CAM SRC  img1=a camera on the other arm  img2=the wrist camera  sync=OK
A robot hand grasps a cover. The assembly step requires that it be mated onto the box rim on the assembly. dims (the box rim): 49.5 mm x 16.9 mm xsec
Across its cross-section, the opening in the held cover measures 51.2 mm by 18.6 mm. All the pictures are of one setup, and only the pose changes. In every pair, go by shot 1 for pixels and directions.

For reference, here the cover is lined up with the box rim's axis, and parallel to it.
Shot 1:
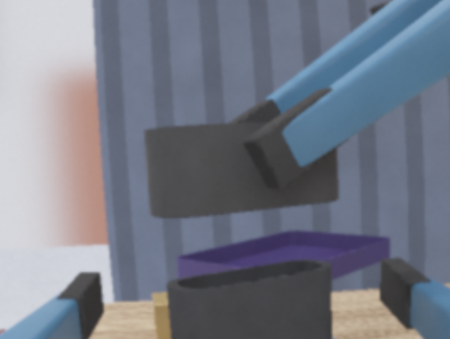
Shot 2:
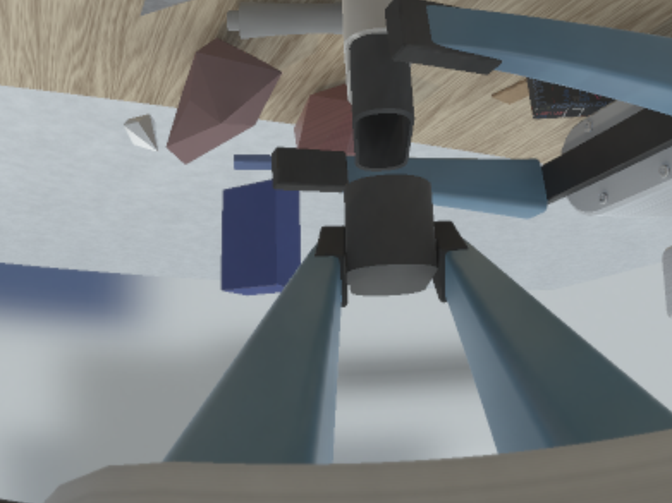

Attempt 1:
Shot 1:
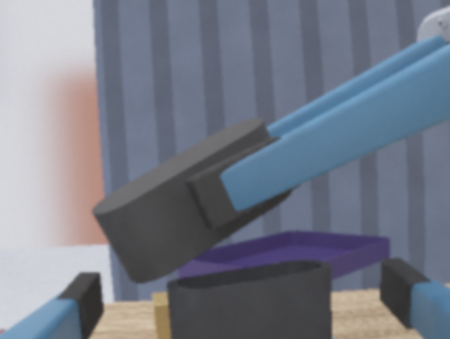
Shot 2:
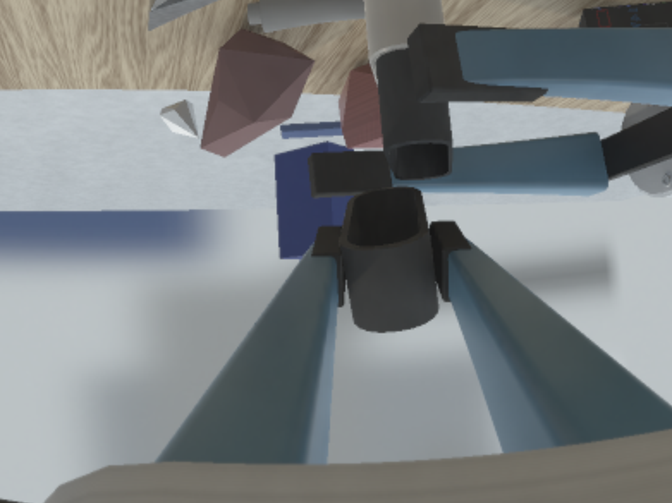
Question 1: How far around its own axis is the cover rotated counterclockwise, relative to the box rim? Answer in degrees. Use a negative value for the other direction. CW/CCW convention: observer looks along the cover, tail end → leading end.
-3
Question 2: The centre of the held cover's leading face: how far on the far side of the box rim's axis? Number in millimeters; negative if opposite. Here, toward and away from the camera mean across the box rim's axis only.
+7.7
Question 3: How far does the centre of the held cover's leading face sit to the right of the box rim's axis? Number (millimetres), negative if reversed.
-10.6
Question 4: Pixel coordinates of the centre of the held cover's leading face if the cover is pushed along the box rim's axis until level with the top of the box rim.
[215, 270]

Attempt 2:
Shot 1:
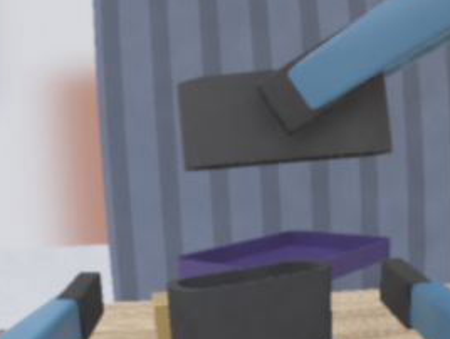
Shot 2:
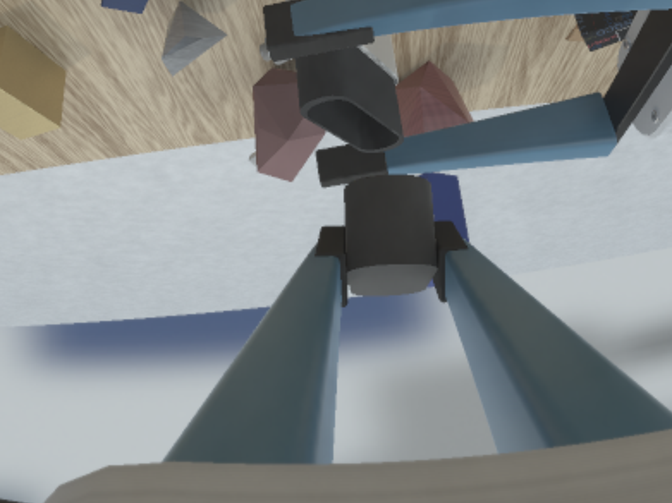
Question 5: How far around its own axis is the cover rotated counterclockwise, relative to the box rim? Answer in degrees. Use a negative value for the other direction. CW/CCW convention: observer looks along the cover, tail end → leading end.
-28
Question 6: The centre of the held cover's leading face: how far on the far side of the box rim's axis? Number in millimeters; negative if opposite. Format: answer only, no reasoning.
-4.9
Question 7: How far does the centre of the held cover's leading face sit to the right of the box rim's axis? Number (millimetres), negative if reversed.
+11.4
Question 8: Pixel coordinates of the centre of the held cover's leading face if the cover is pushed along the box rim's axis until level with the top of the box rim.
[294, 276]

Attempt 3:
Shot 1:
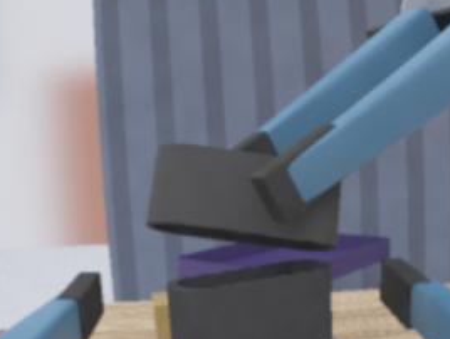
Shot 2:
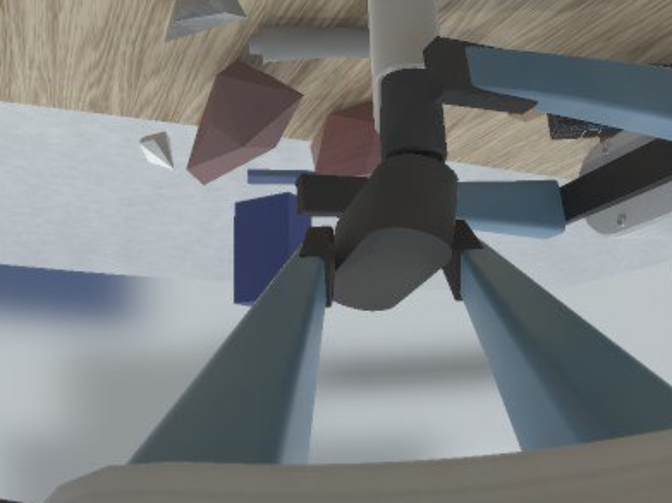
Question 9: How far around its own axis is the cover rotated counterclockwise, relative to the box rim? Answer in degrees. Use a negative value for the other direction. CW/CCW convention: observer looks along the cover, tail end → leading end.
-20
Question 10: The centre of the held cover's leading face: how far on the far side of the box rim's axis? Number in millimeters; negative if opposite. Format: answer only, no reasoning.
+6.1
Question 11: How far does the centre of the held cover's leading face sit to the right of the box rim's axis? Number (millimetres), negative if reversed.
-2.6
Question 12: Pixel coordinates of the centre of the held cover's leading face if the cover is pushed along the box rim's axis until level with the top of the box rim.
[243, 269]

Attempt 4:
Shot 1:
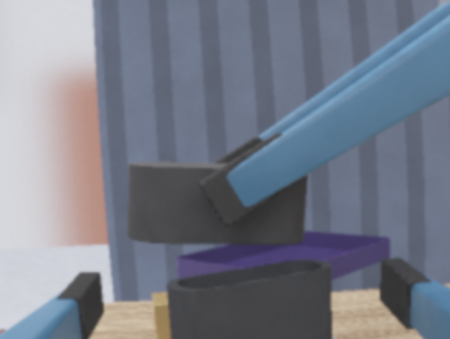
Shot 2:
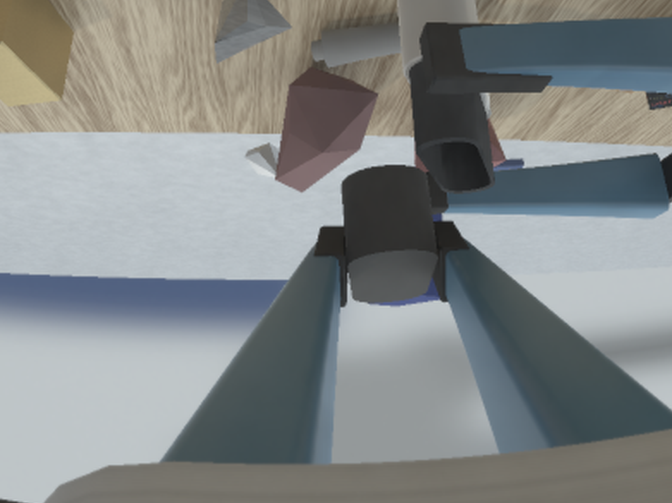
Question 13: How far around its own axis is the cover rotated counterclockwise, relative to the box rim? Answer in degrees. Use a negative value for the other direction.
-17
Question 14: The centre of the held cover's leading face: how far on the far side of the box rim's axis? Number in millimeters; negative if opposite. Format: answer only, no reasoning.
+20.5
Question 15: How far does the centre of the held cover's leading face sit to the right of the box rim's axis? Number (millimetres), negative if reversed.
-10.0
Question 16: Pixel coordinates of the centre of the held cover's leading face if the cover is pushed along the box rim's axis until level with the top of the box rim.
[218, 261]
